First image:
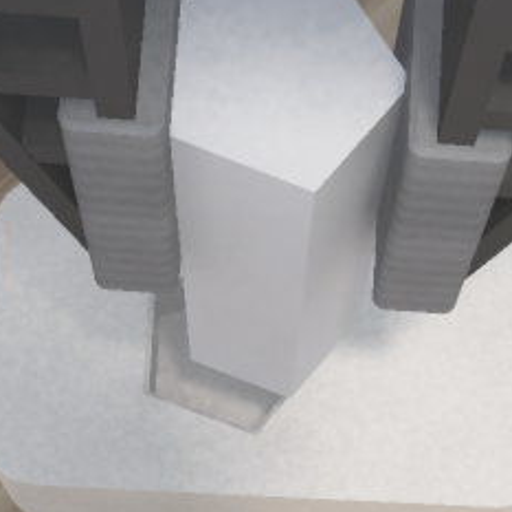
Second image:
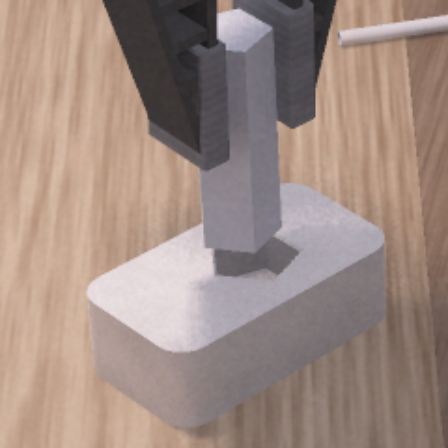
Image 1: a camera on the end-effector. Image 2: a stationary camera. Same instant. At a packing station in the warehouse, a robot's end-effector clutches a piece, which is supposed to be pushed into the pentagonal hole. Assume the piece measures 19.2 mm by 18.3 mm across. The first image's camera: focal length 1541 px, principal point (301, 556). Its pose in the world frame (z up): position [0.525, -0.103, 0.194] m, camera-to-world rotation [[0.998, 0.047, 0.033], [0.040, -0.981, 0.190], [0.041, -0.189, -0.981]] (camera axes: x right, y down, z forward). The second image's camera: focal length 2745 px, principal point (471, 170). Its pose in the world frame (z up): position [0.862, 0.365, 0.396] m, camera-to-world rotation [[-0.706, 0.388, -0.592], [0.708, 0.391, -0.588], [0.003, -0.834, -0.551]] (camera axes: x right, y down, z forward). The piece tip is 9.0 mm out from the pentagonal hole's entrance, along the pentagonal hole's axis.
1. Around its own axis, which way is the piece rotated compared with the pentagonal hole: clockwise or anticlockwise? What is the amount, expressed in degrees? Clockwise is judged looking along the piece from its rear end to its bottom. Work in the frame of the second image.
clockwise, 1°
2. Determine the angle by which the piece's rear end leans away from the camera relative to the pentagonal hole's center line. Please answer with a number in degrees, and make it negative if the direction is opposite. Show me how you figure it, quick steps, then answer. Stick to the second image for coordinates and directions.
Bottom at (238, 230)
50 mm back along its center line: (228, 46)
If it were straight, that would be at (228, 46)
The difference has a component of 0.0 px further from the camera
At about 2.29 px/mm, that's 0.0 / 2.29 = 0.0 mm
Its rear end leans asin(0.0 / 50) = 0° that way
So: 0
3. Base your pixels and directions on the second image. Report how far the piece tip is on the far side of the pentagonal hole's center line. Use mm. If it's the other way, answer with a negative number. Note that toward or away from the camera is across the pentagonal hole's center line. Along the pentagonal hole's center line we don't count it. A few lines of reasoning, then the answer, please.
The second image: bottom at (238, 230), pentagonal hole at (253, 254)
The first image: bottom at (267, 313), pentagonal hole at (229, 339)
Let g be the gap along the axis, d the offset away from the second image's camera, and s the offset to the right in the second image
s ≈ -3.3 mm
In the second image it looks 5.7 mm out along the axis: 0.82 g + 0.57 d = 5.7
In the first image it looks 2.8 mm out along the axis: 0.32 g - 0.69 d + 0.65 s = 2.8
Solving: g = 9.0 mm, d = -3.0 mm
So: -3.0
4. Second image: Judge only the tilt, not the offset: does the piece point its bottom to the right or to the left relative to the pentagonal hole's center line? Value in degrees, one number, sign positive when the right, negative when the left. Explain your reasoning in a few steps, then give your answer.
Bottom at (238, 230)
50 mm back along its center line: (228, 46)
If it were straight, that would be at (228, 46)
The difference has a component of 0.0 px to the right
At about 4.5 px/mm, that's 0.0 / 4.5 = 0.0 mm
Its rear end leans asin(0.0 / 50) = 0° that way
So: 0
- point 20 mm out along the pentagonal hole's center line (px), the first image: (228, 276)
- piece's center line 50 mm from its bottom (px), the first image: (280, 97)
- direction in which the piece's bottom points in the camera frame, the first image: [-0.04, 0.19, 0.98]
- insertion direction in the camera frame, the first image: [-0.04, 0.19, 0.98]
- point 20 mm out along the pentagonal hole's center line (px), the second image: (250, 183)
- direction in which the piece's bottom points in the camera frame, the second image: [0.00, 0.83, 0.55]
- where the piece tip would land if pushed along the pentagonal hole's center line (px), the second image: (240, 262)
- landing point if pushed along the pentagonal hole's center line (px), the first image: (266, 339)
